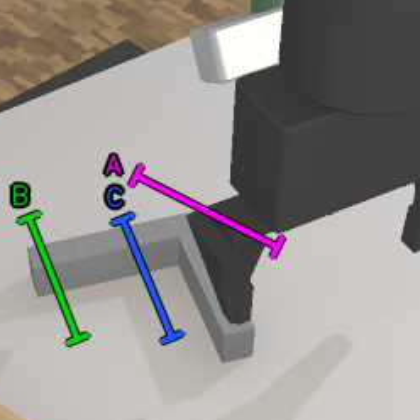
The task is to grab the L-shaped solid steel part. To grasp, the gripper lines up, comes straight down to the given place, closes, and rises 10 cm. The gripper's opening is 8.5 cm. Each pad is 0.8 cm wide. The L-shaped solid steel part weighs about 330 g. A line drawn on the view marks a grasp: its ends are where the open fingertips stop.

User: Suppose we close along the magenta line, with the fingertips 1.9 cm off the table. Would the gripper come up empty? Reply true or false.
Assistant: true
